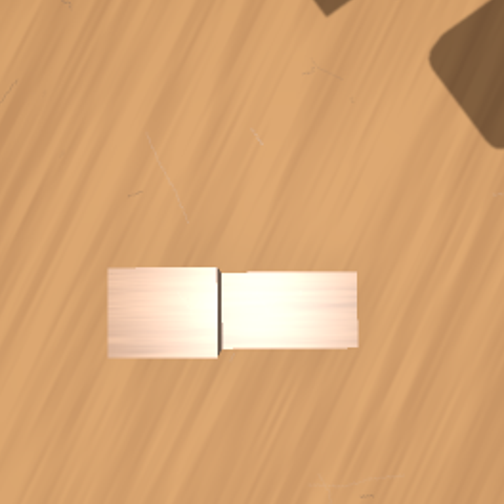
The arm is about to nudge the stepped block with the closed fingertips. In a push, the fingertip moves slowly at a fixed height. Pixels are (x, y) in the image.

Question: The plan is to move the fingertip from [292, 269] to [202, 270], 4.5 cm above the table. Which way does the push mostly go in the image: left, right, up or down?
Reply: left

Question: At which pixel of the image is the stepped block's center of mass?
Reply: [199, 311]

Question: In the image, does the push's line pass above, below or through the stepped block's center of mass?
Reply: Above it

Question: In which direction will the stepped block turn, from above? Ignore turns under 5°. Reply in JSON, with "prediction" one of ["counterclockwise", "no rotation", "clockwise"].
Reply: {"prediction": "counterclockwise"}
